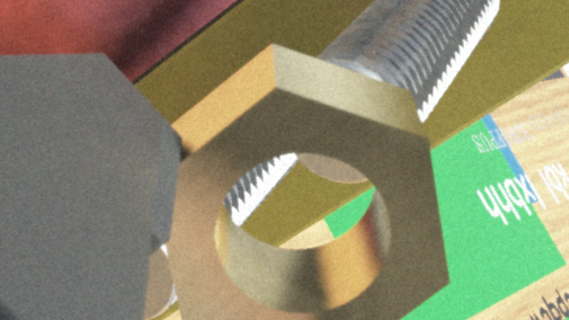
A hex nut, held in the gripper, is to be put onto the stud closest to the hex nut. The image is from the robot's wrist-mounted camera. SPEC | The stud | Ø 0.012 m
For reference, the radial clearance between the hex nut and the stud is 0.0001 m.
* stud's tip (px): [340, 124]
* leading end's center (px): [296, 177]
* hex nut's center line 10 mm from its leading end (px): [302, 233]
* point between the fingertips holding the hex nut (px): [249, 247]
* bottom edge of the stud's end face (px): [339, 183]
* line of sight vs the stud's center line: 27.4°
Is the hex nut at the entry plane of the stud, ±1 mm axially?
no
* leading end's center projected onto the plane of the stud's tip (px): [355, 109]
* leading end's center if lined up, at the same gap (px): [280, 194]
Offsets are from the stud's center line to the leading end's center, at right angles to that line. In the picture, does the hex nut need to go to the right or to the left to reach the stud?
It needs to go to the left.
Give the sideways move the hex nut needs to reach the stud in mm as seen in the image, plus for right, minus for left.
-1.3 mm
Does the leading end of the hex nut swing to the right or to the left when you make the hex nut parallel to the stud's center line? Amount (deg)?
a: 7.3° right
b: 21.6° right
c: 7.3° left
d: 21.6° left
b
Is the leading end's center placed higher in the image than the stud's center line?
yes
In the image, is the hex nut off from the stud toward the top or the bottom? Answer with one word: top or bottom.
top
